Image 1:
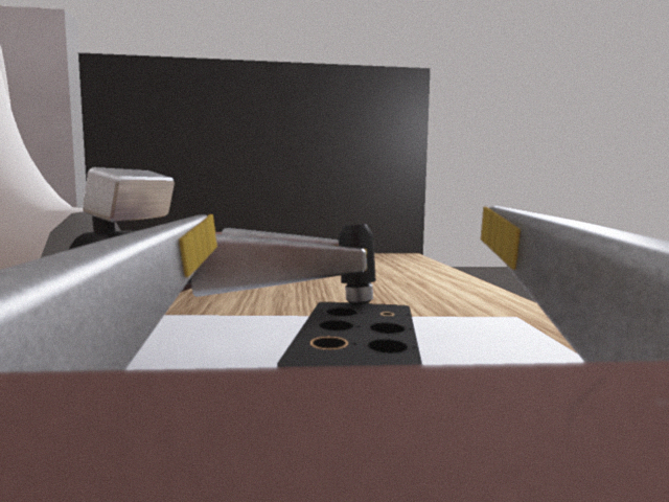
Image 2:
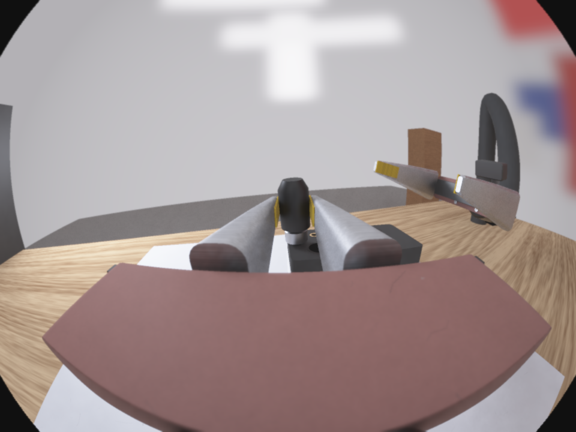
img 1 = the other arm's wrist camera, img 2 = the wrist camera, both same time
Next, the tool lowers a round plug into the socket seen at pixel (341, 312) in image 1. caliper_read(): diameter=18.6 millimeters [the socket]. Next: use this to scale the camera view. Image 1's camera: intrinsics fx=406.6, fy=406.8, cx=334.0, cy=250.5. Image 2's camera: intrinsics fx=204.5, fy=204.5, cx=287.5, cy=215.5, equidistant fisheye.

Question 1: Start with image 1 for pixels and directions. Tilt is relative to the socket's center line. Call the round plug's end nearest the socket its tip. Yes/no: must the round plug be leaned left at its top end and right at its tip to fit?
no
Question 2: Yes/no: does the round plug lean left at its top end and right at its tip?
yes
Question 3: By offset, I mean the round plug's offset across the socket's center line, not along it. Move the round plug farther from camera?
No
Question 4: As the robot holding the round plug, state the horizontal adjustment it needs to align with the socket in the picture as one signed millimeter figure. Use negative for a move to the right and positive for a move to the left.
+11.2 mm
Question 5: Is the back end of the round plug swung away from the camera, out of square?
Yes
